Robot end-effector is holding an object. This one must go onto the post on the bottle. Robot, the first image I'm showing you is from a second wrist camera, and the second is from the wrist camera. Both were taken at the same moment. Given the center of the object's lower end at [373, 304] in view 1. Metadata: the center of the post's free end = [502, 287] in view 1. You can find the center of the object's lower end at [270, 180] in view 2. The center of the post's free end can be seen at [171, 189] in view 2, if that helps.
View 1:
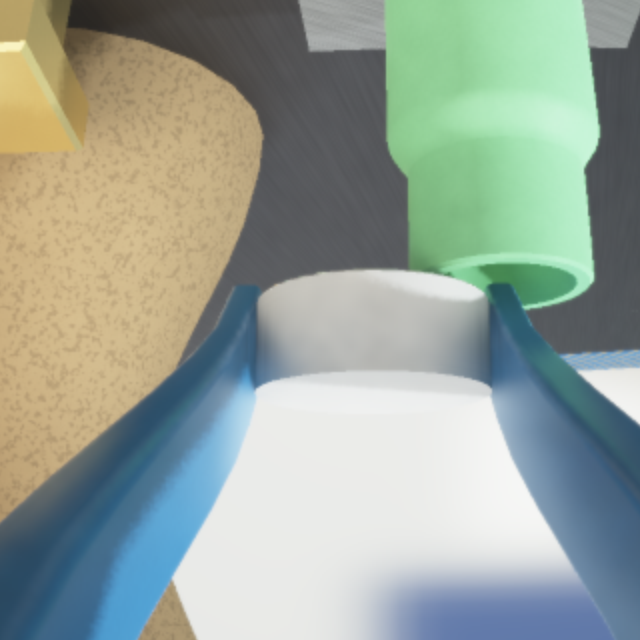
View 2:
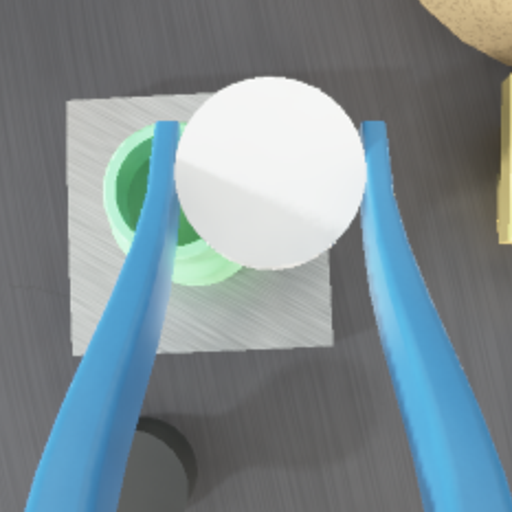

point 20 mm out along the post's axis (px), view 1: [508, 437]
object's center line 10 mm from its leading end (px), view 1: [373, 378]
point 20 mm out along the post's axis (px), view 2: [158, 172]
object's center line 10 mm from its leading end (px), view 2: [270, 172]
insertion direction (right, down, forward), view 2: [0.00, 0.15, 0.99]
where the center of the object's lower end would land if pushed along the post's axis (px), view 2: [270, 182]
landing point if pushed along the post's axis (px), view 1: [372, 290]
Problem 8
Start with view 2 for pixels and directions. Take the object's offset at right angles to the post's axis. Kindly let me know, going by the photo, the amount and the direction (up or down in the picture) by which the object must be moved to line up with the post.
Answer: Down, 1.3 mm
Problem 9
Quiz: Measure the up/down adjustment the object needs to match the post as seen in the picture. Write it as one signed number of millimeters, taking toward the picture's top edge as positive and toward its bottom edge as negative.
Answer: -1.3 mm
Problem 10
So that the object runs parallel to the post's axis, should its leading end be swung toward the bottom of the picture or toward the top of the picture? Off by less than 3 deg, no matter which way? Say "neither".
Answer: neither
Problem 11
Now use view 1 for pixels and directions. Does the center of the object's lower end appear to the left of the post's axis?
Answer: yes
